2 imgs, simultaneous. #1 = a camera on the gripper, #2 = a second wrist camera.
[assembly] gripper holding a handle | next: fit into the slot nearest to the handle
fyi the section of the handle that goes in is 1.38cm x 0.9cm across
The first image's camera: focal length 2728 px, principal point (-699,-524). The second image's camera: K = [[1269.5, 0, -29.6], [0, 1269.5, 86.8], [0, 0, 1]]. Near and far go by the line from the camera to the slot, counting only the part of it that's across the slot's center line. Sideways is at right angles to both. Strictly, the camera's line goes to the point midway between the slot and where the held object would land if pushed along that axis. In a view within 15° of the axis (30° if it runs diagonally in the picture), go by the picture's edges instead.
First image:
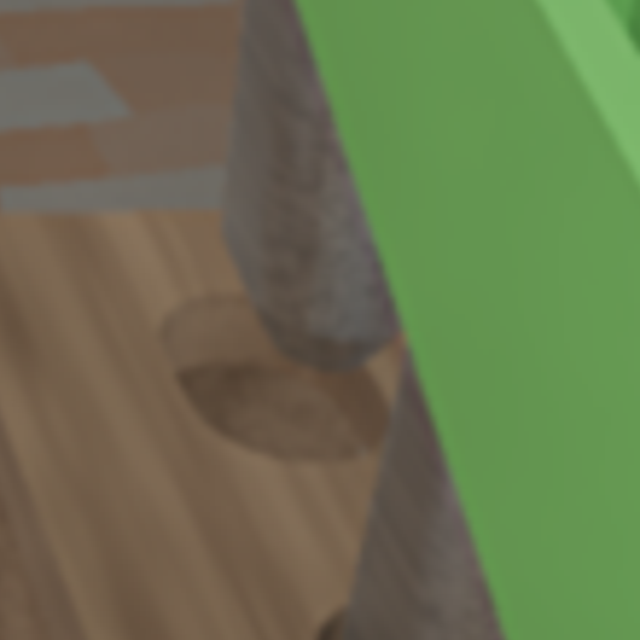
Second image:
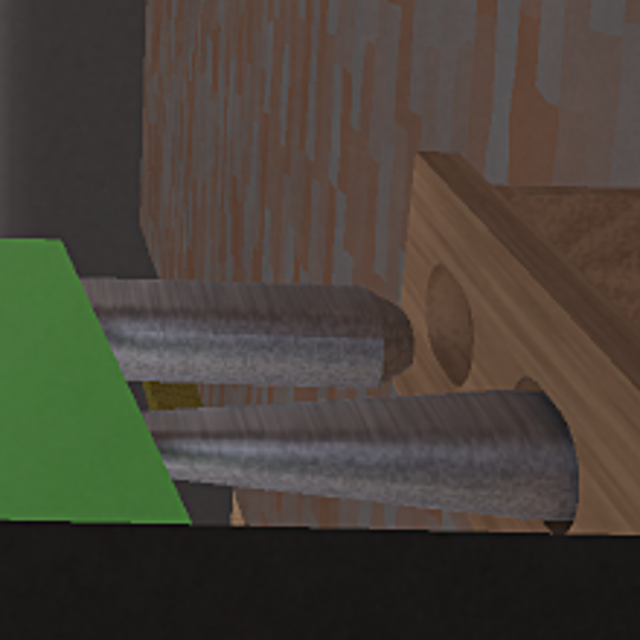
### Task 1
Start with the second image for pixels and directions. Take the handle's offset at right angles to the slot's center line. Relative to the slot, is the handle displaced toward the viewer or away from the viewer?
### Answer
Toward the viewer
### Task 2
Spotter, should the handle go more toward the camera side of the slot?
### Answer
No
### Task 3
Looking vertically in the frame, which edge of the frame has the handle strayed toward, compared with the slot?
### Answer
The bottom edge
